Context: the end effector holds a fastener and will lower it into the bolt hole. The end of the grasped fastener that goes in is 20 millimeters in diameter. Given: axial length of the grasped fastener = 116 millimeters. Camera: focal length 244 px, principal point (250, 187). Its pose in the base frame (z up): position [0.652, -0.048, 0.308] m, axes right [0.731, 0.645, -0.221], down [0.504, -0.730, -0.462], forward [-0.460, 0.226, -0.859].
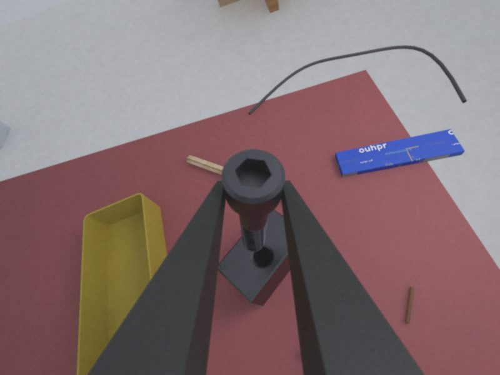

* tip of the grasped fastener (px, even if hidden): (253, 241)
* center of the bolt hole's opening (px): (262, 256)
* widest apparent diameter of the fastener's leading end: 20 px
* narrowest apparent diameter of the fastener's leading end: 20 px
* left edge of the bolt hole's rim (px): (252, 256)
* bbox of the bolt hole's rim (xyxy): [252, 246, 272, 266]
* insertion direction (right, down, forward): [0.22, 0.46, 0.86]
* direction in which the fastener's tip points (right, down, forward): [0.02, 0.48, 0.88]
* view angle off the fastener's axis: 16 degrees
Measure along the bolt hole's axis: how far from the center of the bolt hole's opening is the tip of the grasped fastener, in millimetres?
Hard to tell from this far: about 22 to 49 mm. A closer look would help.
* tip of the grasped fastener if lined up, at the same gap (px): (254, 246)
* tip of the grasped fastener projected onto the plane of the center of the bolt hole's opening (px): (261, 251)
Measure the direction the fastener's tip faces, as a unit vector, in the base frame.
[-0.15, -0.14, -0.98]
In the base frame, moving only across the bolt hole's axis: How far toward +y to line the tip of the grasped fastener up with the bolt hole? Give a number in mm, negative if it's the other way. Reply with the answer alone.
-3.2
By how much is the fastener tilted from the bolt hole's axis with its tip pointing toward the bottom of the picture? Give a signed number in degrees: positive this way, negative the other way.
0
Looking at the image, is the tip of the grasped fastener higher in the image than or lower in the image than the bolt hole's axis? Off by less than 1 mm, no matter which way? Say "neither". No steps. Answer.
higher
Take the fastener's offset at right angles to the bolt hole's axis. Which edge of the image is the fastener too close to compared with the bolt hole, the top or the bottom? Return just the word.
top
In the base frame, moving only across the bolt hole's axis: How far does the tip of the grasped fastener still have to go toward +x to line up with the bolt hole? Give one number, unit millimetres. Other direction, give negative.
3.8
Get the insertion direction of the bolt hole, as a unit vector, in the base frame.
[0.00, 0.00, -1.00]
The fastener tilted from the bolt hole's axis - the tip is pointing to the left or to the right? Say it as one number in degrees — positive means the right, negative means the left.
-12
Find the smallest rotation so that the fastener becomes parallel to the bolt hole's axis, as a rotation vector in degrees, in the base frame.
[8, -9, 0]
